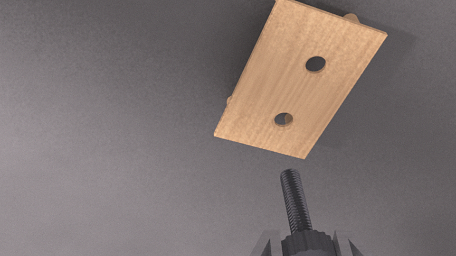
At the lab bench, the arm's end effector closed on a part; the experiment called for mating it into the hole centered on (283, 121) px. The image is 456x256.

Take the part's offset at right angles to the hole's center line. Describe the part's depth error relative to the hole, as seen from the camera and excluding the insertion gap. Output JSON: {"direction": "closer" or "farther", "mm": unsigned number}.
{"direction": "closer", "mm": 13}
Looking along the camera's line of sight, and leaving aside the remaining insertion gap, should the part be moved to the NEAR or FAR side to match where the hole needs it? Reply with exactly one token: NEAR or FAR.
FAR
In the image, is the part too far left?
Yes
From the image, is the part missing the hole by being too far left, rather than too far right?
Yes
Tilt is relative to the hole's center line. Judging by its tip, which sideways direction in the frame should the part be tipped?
Right
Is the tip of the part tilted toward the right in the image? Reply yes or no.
no
